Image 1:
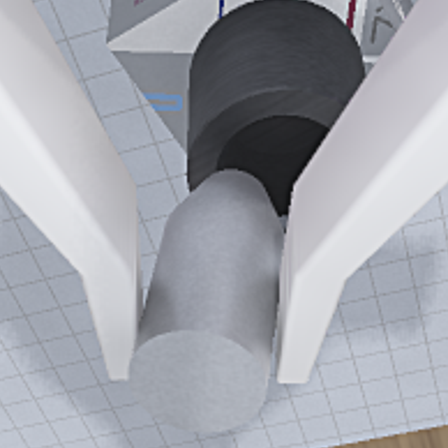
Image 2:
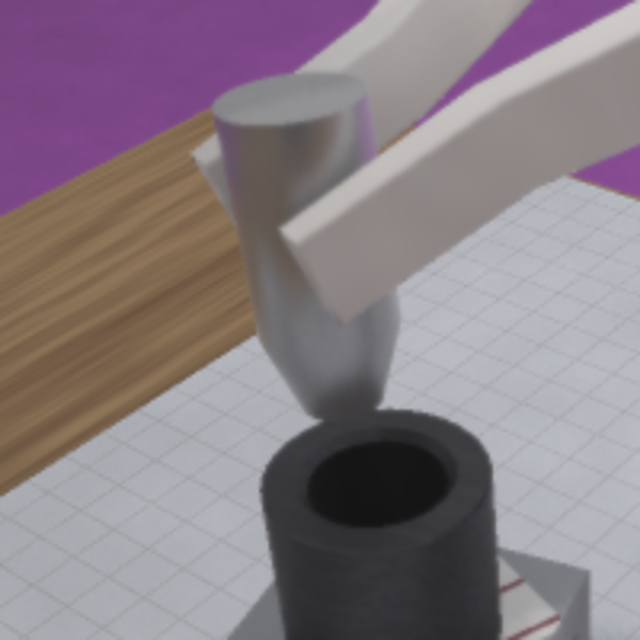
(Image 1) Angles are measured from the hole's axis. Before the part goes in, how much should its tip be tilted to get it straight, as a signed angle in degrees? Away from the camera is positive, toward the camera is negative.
-2°
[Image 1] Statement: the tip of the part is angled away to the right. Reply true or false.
true
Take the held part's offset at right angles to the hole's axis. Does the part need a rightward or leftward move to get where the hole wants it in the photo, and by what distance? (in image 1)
Rightward, 8.1 mm
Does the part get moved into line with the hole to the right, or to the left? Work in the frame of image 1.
right
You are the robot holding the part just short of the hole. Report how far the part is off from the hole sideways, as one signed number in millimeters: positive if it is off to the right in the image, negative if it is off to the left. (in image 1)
-8.1 mm
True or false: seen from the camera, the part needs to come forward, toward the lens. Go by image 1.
False
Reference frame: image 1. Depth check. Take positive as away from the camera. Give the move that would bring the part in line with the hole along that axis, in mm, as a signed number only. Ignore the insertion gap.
+1.1
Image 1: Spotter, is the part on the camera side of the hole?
Yes
